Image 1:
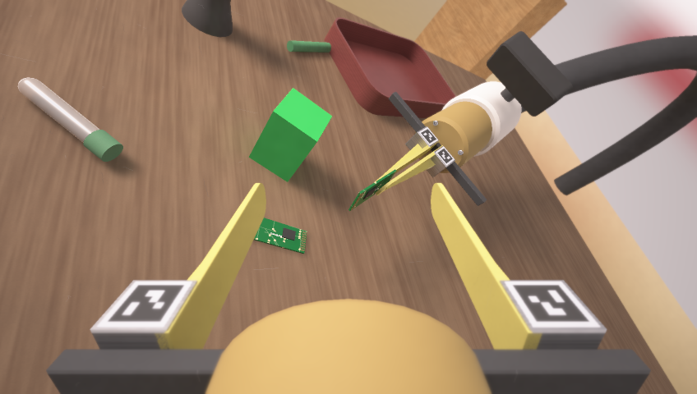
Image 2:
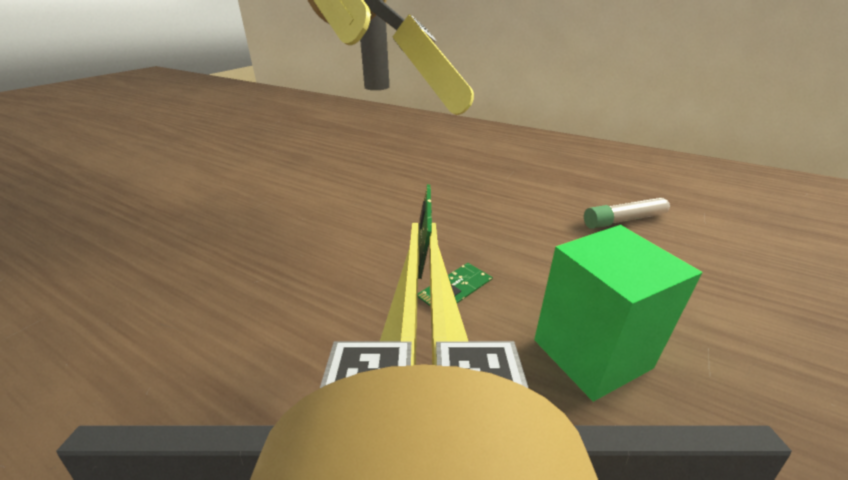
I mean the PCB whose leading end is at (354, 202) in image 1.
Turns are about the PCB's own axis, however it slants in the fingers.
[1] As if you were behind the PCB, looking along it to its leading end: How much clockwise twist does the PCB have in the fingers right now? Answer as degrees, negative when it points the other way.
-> 10
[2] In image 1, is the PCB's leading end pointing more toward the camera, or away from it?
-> toward
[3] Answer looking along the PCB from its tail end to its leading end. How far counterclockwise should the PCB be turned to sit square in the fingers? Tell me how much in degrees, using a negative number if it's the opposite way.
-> 10
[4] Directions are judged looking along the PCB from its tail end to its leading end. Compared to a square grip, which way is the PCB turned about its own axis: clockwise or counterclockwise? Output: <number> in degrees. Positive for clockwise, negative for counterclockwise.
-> 10
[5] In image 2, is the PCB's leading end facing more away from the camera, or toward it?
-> away
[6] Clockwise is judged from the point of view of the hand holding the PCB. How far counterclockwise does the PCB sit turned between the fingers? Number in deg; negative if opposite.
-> -10
